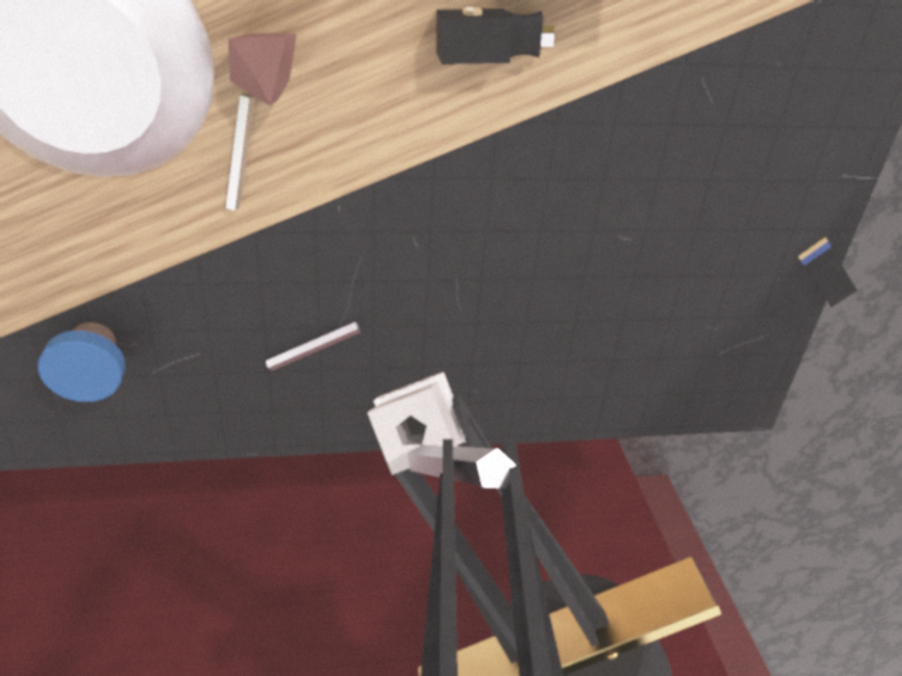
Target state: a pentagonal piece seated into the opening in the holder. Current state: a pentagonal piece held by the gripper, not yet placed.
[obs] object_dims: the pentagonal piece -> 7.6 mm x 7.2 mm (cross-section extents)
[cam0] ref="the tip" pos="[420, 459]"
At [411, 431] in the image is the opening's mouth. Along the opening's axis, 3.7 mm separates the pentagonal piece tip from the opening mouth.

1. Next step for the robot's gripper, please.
Swing the pentagonal piece's back end 19.5 degrees to the left and 9.5 degrees toward the bottom of the picture, pivoting on its tip. Turn it 8.7 degrees anticlockwise, as seen from its back end. Shift the pentagonal piece 2.9 mm to the left and 6.9 mm toward the top of the picture. Then guide it straight in.
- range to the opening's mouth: 20.9 cm
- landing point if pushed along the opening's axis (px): [421, 456]
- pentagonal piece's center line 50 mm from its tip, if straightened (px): [390, 509]
